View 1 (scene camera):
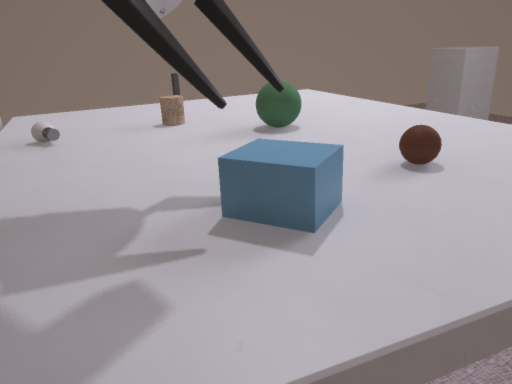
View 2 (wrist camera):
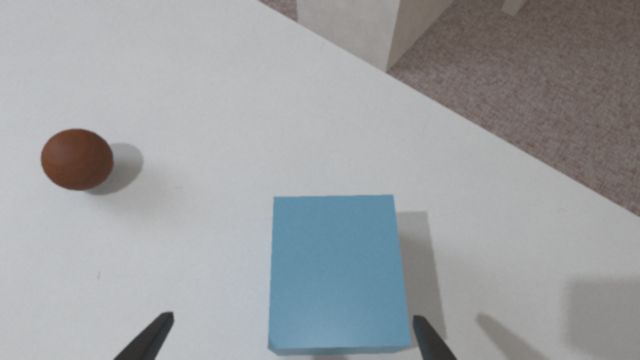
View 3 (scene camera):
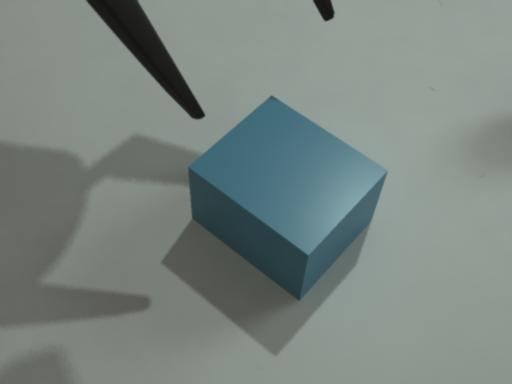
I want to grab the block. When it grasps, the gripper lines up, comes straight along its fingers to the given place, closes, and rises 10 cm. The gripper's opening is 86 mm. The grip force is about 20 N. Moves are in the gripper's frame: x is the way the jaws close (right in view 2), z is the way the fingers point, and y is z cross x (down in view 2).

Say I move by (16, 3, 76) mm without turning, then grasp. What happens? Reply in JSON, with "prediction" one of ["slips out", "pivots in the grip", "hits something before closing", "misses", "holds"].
{"prediction": "holds"}
